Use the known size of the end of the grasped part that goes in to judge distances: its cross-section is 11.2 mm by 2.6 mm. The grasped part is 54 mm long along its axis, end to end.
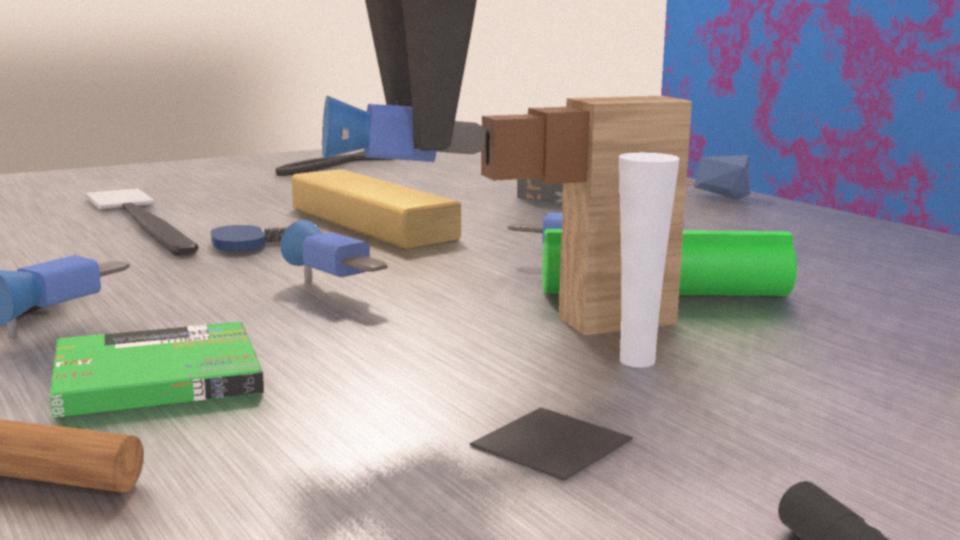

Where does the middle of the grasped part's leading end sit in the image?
(483, 139)
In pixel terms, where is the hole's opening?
(487, 147)
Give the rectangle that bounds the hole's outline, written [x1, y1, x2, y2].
[485, 131, 489, 164]
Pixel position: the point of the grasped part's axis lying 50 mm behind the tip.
(338, 127)
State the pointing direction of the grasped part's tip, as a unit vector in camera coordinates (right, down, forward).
[0.97, 0.04, 0.26]
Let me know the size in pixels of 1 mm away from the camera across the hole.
1.1
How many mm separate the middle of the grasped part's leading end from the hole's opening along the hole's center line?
2 mm
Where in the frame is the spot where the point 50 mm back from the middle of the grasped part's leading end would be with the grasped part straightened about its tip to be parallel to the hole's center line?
(341, 145)
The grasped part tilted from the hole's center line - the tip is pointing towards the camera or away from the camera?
towards
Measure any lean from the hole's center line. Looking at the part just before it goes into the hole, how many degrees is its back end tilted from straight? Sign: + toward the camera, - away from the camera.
-7°
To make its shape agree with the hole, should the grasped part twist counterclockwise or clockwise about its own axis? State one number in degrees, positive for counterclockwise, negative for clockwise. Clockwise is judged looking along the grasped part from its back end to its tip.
0
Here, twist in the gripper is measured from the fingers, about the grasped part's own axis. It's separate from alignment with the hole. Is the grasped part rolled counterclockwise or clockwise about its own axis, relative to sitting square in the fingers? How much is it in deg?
clockwise, 1°
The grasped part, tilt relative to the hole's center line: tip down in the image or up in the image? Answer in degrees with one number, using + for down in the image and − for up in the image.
7
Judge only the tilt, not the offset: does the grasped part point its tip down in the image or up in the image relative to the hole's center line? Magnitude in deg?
down, 7°
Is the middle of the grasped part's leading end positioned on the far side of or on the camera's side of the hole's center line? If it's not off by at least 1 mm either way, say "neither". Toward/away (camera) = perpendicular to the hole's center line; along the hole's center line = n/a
camera's side
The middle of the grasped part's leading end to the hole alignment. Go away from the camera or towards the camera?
away
